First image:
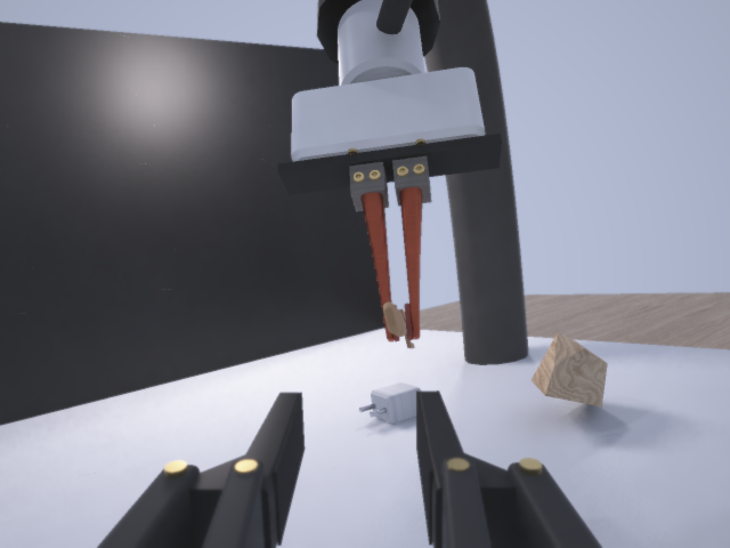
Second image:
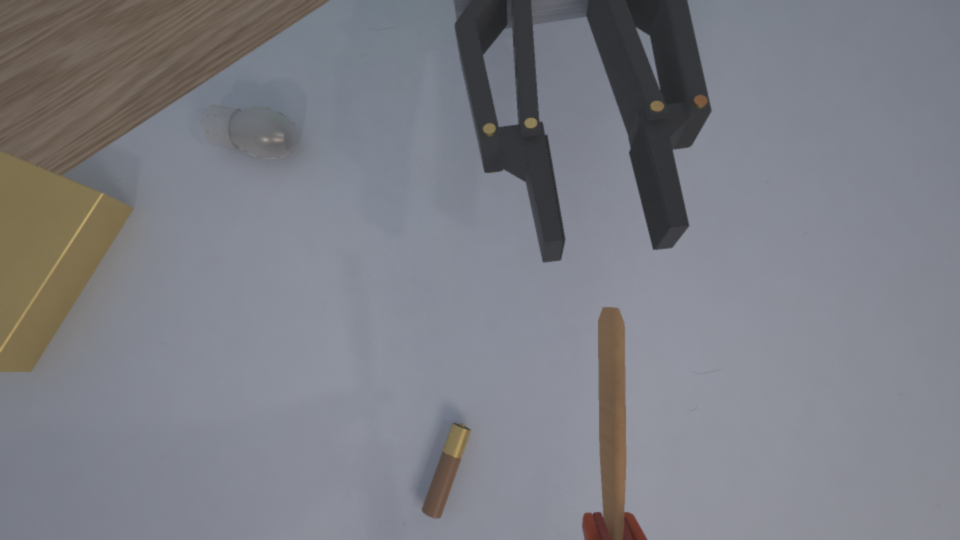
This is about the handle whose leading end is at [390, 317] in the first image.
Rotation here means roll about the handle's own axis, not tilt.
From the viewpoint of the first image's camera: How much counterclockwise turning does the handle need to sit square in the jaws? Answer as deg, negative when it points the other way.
-8
